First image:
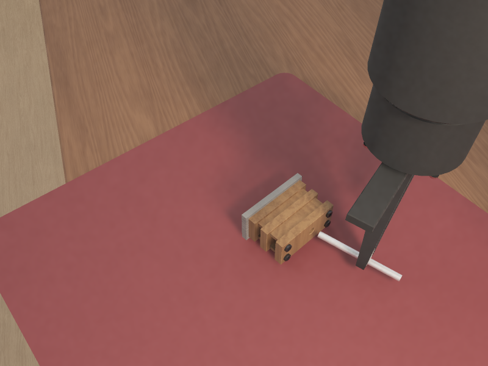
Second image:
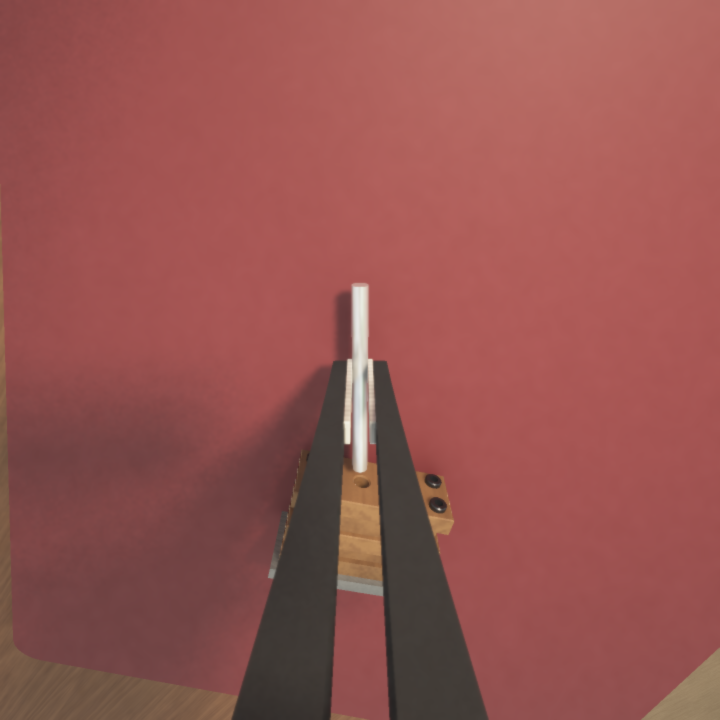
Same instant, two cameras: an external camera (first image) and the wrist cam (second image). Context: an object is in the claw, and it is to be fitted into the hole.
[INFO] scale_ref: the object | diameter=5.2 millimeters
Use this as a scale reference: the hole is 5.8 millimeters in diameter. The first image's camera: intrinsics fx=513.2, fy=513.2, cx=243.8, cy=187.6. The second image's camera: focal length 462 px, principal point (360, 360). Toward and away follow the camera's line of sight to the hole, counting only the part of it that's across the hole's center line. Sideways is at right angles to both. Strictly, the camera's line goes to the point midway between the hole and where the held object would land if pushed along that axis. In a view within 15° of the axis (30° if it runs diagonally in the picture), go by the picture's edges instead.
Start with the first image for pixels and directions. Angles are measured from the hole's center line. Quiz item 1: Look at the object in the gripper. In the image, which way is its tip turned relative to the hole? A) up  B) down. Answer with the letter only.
B
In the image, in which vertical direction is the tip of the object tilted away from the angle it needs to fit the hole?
Down
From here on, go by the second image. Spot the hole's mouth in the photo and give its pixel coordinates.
(361, 481)
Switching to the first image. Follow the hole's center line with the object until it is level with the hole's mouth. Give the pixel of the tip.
(313, 229)
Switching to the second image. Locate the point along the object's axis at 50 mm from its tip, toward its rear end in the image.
(359, 338)
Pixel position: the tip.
(359, 467)
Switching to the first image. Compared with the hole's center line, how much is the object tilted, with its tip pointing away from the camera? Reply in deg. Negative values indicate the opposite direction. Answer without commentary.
-9
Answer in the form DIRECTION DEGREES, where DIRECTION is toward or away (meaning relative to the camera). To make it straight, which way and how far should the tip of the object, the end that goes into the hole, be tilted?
away 9
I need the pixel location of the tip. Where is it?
(319, 234)
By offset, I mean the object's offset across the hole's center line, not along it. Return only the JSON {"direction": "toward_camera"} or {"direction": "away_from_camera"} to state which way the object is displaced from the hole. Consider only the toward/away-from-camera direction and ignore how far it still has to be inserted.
{"direction": "away_from_camera"}
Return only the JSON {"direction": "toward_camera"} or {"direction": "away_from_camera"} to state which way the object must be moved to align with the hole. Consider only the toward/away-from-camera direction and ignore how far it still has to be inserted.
{"direction": "toward_camera"}
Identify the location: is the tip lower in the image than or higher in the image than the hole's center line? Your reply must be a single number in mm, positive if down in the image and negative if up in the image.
-2
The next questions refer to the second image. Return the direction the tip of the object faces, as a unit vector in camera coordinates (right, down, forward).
[0.00, 0.91, 0.41]
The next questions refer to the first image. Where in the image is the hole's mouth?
(311, 231)
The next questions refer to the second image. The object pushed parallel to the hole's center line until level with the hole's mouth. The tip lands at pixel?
(356, 479)
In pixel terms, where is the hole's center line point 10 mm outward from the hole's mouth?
(368, 460)
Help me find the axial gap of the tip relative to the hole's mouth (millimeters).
6 mm
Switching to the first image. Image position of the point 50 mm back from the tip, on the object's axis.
(378, 266)
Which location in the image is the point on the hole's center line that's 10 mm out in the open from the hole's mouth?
(321, 238)
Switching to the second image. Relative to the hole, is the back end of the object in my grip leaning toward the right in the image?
No
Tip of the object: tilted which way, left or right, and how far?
13° to the right
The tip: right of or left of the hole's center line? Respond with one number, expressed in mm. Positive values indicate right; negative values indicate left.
-2
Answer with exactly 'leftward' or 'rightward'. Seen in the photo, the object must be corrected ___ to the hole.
rightward
